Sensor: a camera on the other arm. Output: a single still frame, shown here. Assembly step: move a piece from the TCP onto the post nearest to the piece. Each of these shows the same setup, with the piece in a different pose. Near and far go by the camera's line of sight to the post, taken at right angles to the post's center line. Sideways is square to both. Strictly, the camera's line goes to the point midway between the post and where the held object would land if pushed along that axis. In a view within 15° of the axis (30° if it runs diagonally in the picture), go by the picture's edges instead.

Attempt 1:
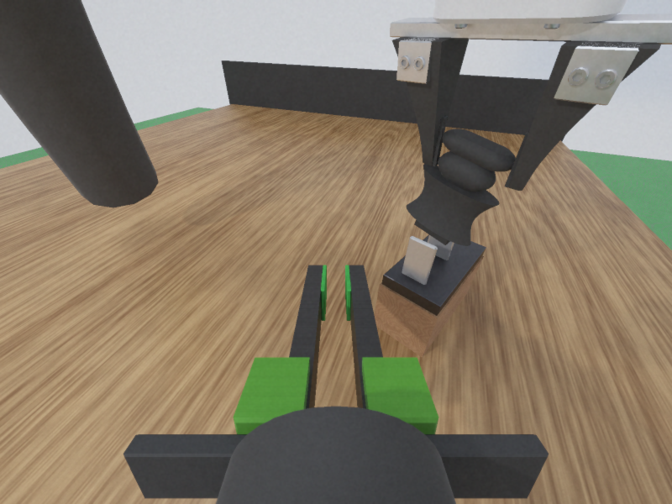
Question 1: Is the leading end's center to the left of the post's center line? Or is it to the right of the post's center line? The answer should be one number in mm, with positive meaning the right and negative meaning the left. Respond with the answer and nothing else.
+4
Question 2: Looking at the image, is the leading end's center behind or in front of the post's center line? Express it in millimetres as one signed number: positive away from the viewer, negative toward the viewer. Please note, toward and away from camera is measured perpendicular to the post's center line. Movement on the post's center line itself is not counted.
0
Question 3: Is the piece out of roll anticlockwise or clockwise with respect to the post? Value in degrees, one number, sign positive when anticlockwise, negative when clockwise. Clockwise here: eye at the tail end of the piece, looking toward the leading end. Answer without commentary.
-3
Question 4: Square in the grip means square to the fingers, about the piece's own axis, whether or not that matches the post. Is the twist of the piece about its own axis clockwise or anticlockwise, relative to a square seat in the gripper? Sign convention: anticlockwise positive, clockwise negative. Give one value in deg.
-3
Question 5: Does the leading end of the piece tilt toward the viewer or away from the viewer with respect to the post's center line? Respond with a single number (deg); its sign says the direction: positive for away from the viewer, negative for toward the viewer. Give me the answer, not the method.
+4

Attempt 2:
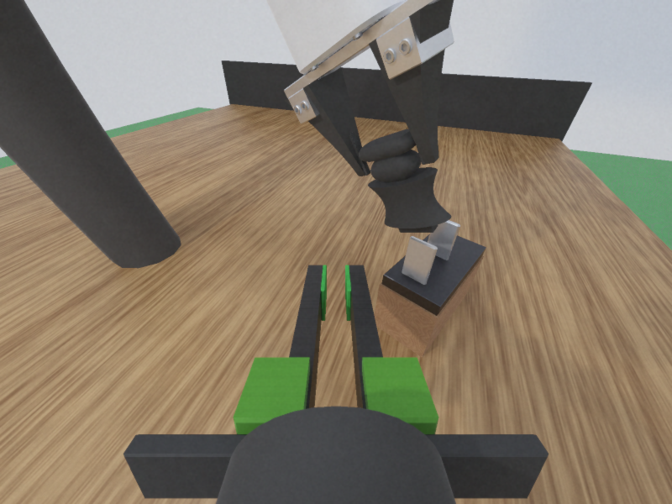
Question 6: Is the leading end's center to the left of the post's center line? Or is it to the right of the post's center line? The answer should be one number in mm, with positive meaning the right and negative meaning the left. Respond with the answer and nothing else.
-6
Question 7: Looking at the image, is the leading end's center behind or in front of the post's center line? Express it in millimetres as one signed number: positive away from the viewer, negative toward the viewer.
-3
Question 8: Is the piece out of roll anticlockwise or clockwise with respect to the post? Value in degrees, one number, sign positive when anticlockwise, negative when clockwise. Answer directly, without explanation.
+2
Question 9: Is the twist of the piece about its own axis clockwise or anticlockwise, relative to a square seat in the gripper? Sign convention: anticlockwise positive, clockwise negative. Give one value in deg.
+2

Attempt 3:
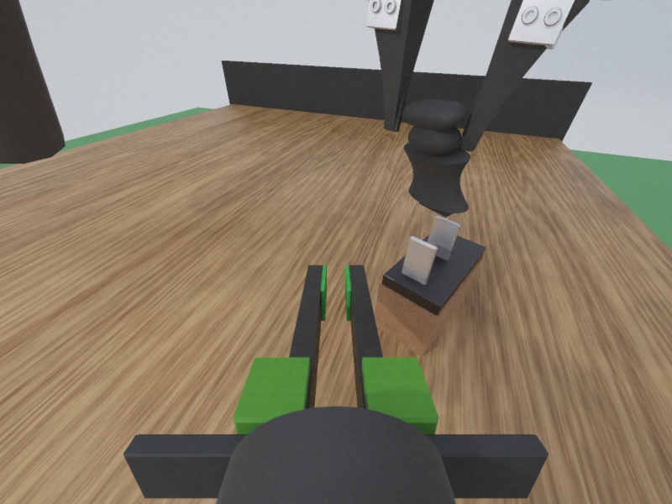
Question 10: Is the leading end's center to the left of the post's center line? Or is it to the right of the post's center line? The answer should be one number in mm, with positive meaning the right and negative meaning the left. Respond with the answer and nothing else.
+2
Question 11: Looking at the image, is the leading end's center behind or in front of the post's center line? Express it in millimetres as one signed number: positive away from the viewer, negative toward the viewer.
+6
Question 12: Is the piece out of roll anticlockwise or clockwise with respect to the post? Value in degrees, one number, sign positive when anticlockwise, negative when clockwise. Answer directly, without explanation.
-22
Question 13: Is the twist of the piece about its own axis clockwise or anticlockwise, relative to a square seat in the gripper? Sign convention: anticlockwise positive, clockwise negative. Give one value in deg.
-28
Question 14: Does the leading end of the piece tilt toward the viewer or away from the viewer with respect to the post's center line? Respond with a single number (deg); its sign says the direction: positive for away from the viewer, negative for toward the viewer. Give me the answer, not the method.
+8

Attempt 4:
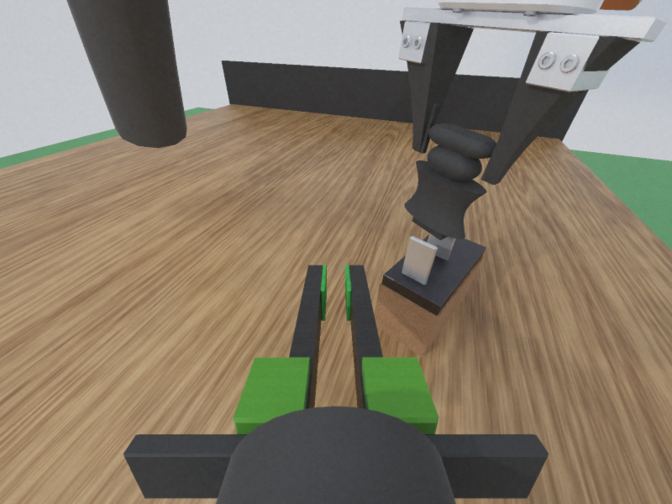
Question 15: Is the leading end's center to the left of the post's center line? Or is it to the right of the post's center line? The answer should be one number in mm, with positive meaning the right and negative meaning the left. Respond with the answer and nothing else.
+1
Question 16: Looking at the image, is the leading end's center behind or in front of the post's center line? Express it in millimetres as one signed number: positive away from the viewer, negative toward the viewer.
+2
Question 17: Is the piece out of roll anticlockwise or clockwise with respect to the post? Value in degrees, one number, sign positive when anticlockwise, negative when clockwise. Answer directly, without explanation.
-14
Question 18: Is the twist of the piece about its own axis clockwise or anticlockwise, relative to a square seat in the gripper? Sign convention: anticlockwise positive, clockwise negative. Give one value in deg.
-2
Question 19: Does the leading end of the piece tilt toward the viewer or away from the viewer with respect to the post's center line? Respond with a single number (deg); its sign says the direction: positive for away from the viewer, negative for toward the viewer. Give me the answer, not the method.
0

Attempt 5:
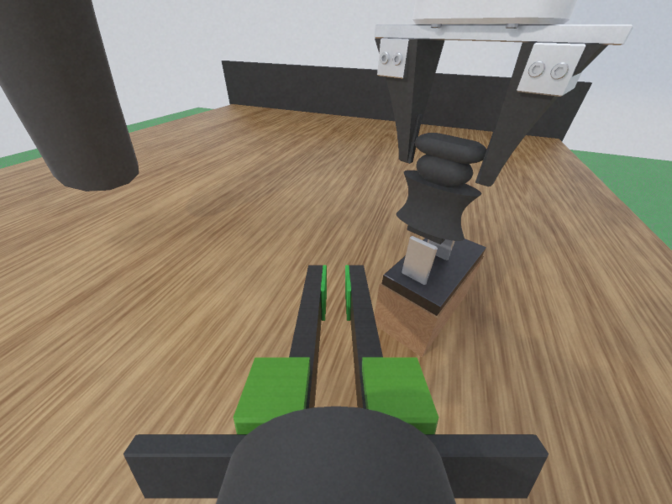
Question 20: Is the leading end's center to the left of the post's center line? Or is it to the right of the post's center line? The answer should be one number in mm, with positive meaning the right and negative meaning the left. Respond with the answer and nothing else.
0
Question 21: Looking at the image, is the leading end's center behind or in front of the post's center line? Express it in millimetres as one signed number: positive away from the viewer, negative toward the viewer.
0
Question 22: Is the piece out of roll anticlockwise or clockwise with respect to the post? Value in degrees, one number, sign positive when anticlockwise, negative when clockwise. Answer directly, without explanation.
0
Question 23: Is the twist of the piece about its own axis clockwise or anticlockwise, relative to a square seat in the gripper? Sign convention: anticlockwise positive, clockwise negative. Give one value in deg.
0
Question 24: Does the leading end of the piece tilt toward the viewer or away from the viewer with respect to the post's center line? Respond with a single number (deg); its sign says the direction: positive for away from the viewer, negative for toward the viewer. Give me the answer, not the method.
0

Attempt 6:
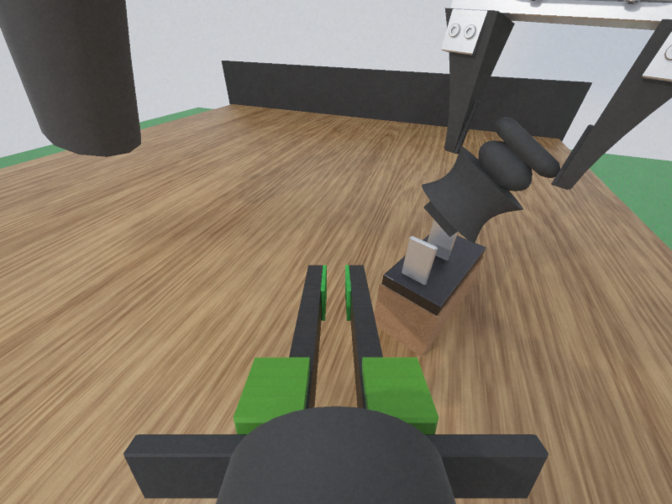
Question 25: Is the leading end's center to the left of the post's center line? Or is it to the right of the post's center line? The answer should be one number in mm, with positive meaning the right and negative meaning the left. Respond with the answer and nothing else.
+6
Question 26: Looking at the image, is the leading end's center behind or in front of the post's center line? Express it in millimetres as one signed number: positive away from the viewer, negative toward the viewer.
-3
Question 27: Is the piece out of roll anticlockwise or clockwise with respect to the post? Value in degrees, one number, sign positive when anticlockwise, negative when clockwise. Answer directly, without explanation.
-1
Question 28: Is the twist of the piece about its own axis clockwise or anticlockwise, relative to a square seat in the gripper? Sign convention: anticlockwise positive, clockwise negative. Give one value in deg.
+3
